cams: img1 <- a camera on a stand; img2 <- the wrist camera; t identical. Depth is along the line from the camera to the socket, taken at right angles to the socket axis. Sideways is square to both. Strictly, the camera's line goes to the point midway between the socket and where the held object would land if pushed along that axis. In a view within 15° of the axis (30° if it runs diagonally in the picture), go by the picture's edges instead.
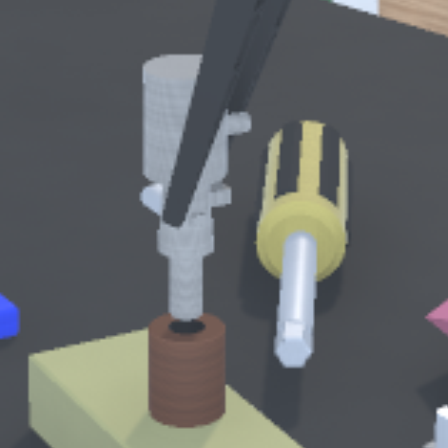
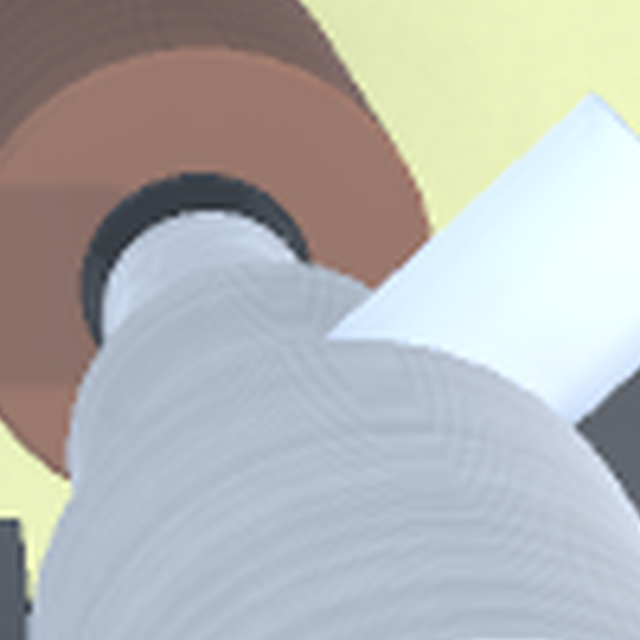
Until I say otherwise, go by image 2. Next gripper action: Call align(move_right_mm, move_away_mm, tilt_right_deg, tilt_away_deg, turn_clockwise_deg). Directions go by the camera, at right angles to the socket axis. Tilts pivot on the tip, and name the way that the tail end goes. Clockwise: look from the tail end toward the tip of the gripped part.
align(0.0, 0.0, 0, 0, 0)
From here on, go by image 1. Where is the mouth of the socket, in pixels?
[186, 326]
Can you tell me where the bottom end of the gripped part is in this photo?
[186, 313]
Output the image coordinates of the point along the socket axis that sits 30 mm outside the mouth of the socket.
[186, 204]
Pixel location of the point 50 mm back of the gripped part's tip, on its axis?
[185, 107]
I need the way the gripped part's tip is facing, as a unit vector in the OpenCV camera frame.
[-0.03, 0.94, 0.34]
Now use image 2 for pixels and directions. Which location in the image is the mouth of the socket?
[197, 286]
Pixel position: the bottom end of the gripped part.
[206, 311]
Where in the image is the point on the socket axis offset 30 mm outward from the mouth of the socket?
[309, 557]
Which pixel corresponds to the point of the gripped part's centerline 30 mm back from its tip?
[322, 591]
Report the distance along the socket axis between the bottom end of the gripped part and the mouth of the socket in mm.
3.3 mm
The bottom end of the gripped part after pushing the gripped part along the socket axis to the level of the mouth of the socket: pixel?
[195, 285]
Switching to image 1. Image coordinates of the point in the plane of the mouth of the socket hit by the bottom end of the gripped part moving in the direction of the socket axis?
[186, 326]
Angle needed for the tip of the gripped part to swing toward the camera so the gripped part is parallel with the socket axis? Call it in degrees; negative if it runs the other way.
0
